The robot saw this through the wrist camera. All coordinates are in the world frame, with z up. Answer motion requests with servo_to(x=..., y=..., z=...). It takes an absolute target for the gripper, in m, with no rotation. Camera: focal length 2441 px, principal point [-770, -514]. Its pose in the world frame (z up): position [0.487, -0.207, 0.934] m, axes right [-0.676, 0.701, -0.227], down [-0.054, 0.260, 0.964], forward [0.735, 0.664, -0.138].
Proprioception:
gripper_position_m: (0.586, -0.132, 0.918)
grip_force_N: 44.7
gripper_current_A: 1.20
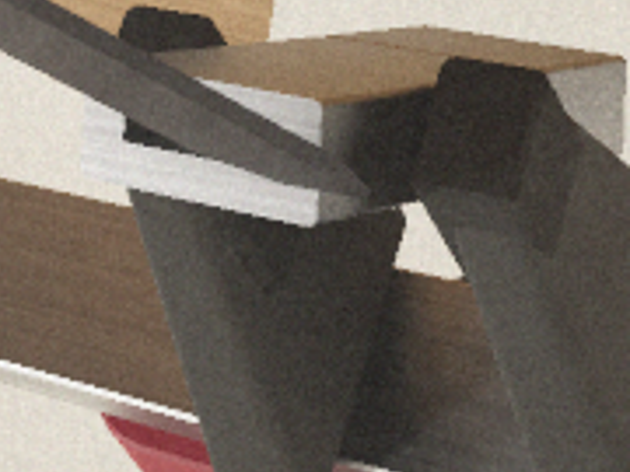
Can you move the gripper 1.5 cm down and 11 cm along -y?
servo_to(x=0.586, y=-0.242, z=0.903)
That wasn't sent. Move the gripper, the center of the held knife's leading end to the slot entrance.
servo_to(x=0.598, y=-0.129, z=0.917)
